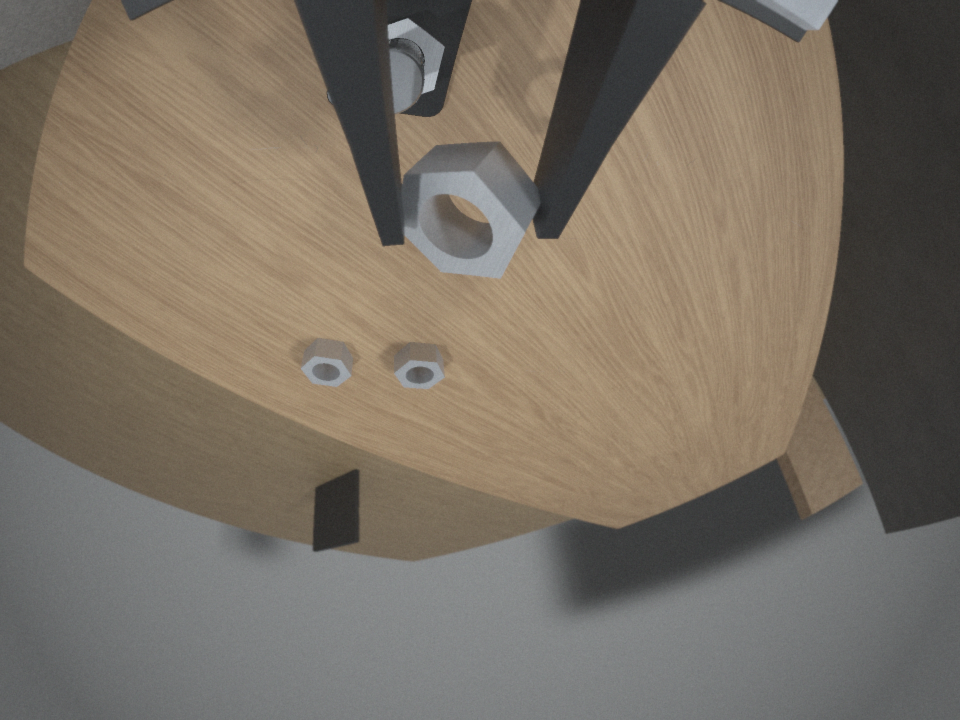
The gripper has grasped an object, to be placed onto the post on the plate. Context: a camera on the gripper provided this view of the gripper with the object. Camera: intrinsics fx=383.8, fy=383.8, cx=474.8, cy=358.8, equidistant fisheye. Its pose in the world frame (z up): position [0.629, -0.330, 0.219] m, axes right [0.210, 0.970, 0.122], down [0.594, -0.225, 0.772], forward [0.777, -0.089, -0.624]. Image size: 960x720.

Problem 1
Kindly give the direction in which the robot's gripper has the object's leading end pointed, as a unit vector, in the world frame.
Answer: [-0.01, 0.51, -0.86]
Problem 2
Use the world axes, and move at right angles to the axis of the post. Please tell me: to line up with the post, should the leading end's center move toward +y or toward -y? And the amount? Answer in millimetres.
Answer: -y, 19 mm
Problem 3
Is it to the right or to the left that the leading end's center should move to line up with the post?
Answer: Left
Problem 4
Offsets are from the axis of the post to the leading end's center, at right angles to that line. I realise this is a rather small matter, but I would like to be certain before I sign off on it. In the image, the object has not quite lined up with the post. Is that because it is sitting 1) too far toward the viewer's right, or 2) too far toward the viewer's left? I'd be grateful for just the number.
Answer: 1
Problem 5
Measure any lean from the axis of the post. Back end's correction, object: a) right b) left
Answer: a
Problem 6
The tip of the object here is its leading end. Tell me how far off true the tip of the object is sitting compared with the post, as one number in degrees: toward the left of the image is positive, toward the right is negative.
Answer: -30°
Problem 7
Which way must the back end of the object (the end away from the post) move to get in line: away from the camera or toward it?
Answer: Toward it
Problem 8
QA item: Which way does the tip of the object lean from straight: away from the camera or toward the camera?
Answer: The tip leans 6° toward the camera.
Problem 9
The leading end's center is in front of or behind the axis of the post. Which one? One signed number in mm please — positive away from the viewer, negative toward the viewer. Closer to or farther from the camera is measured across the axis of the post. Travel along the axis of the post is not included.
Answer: 40
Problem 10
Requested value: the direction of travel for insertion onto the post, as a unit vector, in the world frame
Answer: [0.00, 0.00, -1.00]
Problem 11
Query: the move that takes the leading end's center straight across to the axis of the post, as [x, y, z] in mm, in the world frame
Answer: [-43.0, -19.1, 0.0]
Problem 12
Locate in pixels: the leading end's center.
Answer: (480, 193)
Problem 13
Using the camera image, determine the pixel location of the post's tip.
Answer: (387, 83)
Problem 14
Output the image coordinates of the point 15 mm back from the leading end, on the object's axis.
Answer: (462, 218)
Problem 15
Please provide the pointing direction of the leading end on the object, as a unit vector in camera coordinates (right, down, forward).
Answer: [0.38, -0.79, 0.48]
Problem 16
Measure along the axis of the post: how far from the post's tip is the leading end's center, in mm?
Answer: Can't tell exactly from nearly end-on: probably 10 to 24 mm. A side view would help.
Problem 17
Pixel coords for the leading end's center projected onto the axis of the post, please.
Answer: (384, 89)
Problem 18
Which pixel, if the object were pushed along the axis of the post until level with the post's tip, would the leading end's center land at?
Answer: (475, 178)
